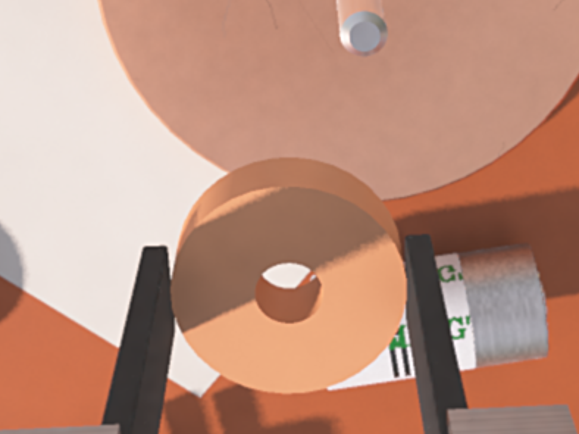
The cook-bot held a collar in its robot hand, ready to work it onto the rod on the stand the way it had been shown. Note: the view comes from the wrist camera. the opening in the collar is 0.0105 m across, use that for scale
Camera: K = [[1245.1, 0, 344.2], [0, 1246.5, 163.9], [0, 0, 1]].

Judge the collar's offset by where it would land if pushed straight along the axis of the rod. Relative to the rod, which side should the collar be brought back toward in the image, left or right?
Right
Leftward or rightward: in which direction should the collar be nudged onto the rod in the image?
Rightward
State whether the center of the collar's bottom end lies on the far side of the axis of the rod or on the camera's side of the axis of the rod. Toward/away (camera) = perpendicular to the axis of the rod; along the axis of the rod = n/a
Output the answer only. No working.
Far side
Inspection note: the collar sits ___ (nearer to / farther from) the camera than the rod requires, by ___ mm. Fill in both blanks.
Farther from, 33.6 mm
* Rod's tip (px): (364, 36)
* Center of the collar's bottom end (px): (289, 259)
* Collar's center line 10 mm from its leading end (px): (289, 289)
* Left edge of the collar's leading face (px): (177, 266)
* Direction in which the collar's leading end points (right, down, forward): [-0.03, -0.40, 0.92]
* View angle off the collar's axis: 28°
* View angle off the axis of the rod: 19°
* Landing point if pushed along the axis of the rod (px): (289, 232)
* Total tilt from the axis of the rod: 1°
